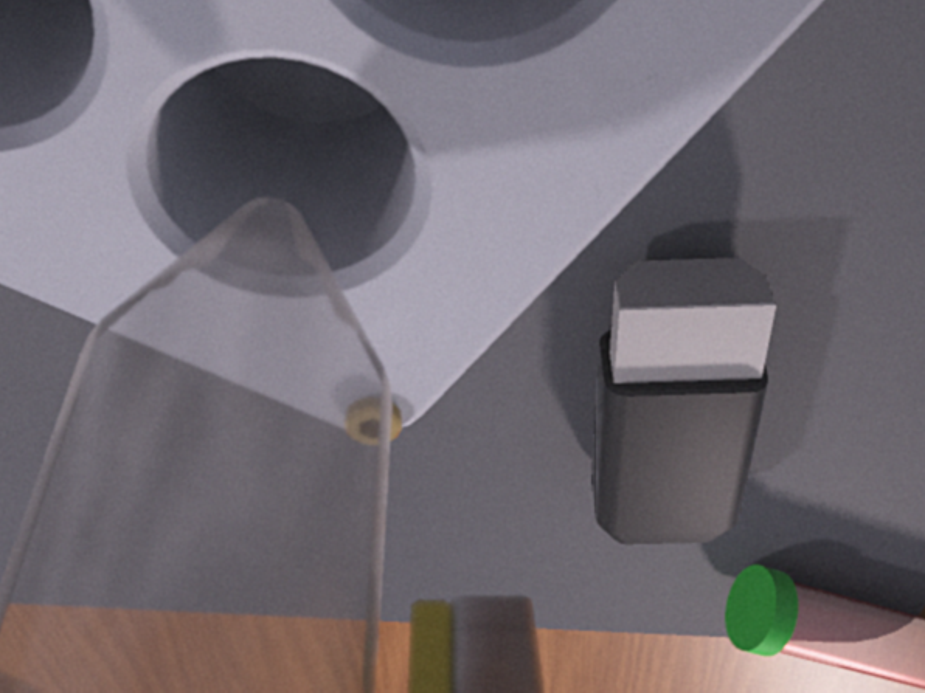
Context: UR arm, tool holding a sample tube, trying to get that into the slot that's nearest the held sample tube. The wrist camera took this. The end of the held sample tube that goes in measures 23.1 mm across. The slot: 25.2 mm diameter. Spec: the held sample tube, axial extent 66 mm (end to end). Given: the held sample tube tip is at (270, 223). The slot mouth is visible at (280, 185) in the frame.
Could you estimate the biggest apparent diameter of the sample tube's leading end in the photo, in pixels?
66 px
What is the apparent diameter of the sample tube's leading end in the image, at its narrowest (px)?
50 px
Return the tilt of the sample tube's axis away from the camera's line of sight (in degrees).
39 degrees
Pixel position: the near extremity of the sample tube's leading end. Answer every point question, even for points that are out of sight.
(275, 198)
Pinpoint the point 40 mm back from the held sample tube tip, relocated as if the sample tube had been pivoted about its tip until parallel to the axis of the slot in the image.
(192, 624)
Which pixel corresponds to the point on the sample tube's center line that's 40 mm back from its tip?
(192, 624)
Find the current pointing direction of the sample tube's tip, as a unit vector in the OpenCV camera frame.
[0.00, -0.69, 0.72]
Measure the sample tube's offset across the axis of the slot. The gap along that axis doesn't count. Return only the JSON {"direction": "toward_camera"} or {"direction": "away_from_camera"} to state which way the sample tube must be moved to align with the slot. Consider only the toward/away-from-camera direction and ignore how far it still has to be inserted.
{"direction": "away_from_camera"}
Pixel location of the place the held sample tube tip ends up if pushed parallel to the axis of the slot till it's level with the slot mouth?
(279, 177)
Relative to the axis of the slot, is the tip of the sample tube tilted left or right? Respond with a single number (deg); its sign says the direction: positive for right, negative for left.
0
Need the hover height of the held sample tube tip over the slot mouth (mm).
6.9 mm
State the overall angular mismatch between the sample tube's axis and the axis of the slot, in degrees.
0 degrees
